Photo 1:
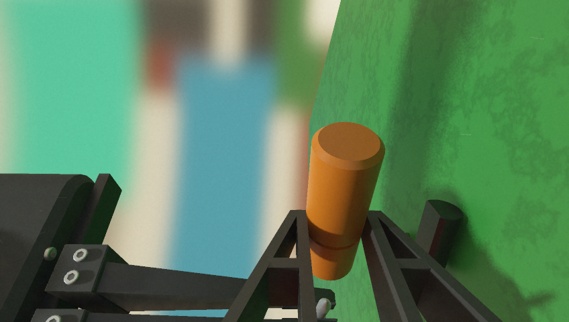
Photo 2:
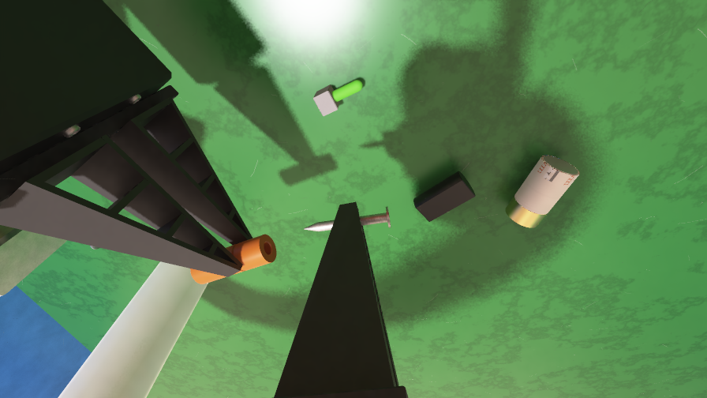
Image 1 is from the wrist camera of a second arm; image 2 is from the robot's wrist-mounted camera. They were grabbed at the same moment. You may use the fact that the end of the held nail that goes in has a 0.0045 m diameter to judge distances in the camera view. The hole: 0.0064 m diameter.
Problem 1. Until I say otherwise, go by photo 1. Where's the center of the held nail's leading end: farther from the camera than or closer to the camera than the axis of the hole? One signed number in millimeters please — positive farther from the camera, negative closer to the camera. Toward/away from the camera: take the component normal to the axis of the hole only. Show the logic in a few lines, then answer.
Photo 1: tip at (327, 300), hole at (327, 256)
Photo 2: tip at (304, 228), hole at (268, 248)
Let g be the gap along the axis, d the offset away from photo 1's camera, and s the offset to the right in photo 1
s ≈ 2.4 mm
In photo 1 it looks 13.7 mm out along the axis: 0.52 g - 0.85 d + 0.02 s = 13.7
In photo 2 it looks 18.6 mm out along the axis: 0.85 g + 0.41 d + 0.32 s = 18.6
Solving: g = 22.2 mm, d = -2.5 mm
Answer: -2.5

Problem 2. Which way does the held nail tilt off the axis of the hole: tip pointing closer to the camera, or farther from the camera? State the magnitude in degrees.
12° closer

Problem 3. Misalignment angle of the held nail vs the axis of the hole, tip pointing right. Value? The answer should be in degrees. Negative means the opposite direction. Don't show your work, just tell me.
4
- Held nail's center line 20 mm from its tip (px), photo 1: (320, 312)
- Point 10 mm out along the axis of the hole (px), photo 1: (324, 273)
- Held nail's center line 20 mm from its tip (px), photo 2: (344, 223)
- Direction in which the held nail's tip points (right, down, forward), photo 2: [-0.98, 0.15, 0.13]
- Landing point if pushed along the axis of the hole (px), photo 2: (265, 241)
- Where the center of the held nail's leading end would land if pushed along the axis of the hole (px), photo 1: (334, 266)
